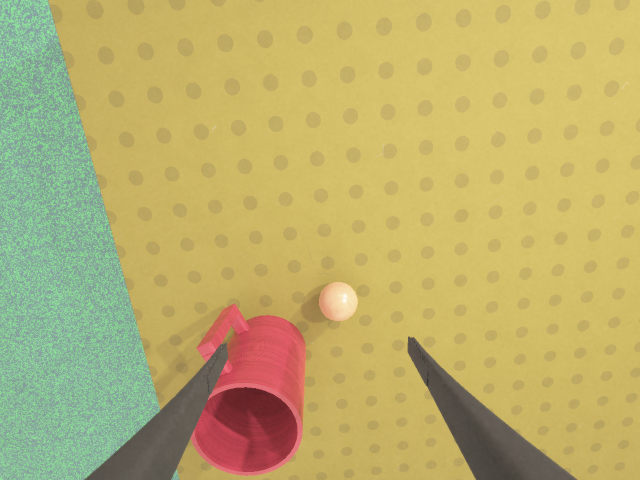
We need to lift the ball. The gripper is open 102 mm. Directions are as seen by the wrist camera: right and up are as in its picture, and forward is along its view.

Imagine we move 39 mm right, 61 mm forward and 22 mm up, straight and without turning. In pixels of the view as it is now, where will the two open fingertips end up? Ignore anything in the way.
[303, 290] and [432, 286]

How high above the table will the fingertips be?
56 mm

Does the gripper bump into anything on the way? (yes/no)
no

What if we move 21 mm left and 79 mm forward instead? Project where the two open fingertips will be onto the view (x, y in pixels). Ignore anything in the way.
[234, 312] and [353, 308]

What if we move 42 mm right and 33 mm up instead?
[301, 291] and [480, 285]

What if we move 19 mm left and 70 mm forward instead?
[233, 315] and [356, 311]

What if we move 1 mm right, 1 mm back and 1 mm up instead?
[228, 349] and [409, 342]
